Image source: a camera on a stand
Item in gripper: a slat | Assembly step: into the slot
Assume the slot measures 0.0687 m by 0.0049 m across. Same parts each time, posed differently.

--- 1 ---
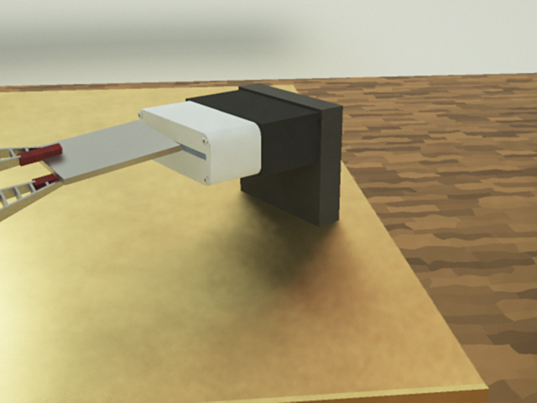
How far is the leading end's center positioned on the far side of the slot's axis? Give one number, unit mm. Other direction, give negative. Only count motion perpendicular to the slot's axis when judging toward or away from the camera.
-5.3

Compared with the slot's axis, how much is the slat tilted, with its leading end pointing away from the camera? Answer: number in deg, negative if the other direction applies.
-5

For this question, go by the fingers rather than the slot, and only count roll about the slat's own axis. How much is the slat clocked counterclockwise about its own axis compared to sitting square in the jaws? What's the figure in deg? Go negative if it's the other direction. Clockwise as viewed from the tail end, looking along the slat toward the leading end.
+24

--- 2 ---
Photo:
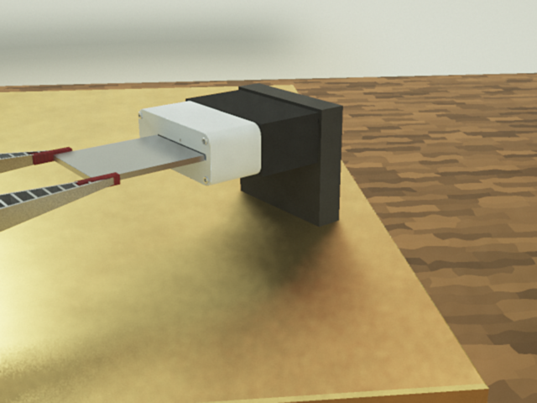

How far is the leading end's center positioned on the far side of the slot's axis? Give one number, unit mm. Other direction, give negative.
0.0

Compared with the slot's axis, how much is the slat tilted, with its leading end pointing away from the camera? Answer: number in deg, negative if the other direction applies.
0

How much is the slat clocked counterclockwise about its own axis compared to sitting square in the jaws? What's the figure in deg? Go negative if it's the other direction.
0
